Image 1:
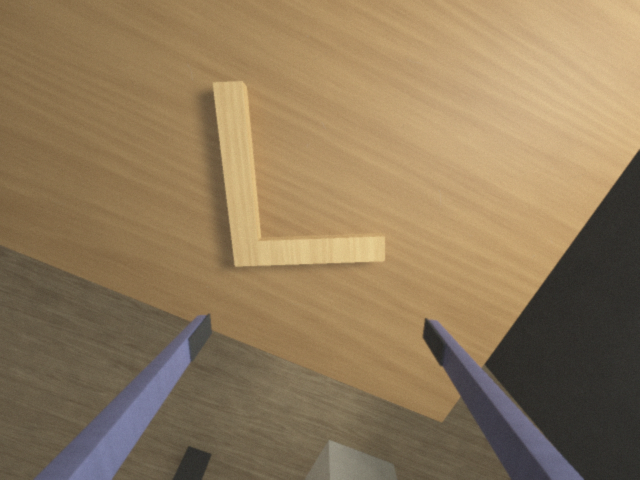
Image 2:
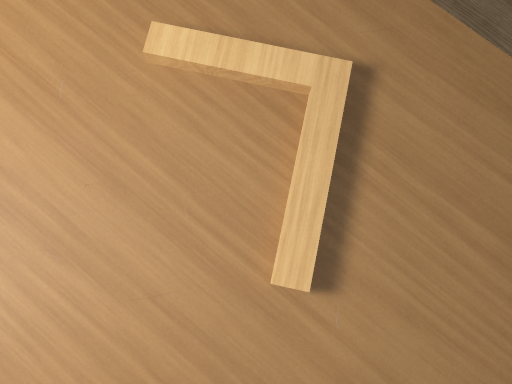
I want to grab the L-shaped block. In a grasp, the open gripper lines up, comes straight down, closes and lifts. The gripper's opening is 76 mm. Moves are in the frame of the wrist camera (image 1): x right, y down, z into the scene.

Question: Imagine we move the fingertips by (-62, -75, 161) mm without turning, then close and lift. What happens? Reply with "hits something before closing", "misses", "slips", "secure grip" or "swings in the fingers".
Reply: secure grip
